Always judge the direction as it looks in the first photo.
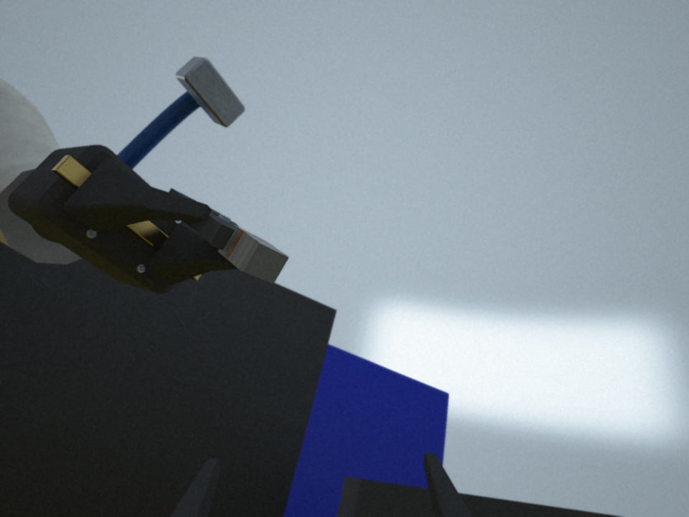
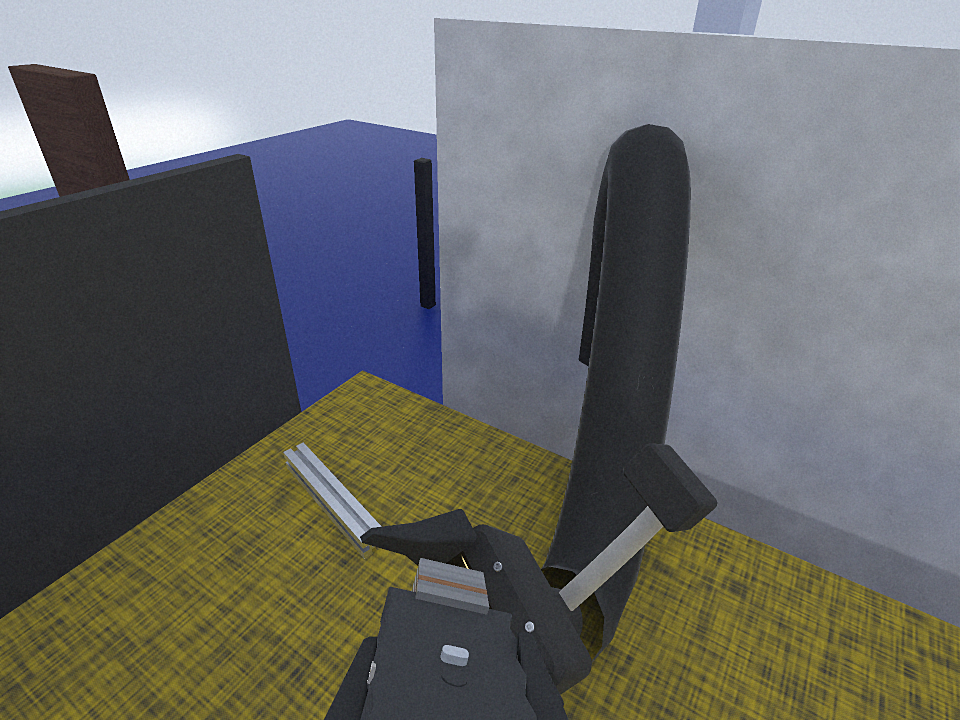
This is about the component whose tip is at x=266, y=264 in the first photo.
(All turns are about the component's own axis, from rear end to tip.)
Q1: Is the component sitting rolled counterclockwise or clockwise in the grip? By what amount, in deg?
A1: Counterclockwise, 16.0°
